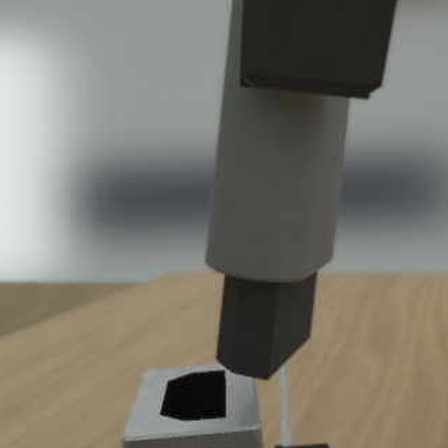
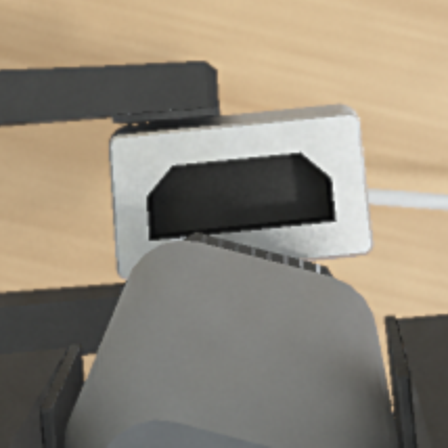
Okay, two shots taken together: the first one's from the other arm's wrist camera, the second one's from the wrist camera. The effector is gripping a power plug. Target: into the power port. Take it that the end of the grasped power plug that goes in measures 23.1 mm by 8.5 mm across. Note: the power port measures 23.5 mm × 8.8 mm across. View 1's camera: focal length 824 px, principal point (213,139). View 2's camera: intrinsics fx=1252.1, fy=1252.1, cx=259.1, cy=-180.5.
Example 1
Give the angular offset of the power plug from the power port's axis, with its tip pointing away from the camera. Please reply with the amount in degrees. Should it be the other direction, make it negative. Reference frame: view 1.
4
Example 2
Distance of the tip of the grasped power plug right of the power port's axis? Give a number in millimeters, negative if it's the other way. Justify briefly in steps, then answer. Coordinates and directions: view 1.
Tip at (262,352), power port at (194,394)
Gap along the axis ≈ 4.8 mm
Pushed straight in, it lands at (265,386)
Its miss has a component of 71.1 px right
Scale that way ≈ 7.04 px/mm
Offset = 71.1 / 7.04 = 10.1 mm
Answer: 10.1
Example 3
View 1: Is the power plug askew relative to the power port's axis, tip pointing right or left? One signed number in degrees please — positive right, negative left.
-11
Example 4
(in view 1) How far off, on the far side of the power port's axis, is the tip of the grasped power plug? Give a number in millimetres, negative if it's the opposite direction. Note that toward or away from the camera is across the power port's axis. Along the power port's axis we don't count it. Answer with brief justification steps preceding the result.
Tip at (262,352), power port at (194,394)
Gap along the axis ≈ 4.8 mm
Pushed straight in, it lands at (265,386)
Its miss has a component of 0.9 px away from the camera
Scale that way ≈ 2.01 px/mm
Offset = 0.9 / 2.01 = 0.4 mm
Answer: 0.4
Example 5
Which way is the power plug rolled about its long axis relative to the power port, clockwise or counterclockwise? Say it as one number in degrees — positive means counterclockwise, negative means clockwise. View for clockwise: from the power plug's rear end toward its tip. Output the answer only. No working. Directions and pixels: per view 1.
-20
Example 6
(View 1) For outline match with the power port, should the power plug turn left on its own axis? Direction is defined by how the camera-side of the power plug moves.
No
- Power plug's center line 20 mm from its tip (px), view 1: (277,213)
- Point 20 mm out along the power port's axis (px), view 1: (182,253)
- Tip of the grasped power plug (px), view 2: (253,283)
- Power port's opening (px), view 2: (239,194)
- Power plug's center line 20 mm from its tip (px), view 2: (247,344)
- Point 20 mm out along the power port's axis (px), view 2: (240,202)
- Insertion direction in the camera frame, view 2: [-0.02, 0.25, 0.97]
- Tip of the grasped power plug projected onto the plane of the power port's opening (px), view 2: (252,279)
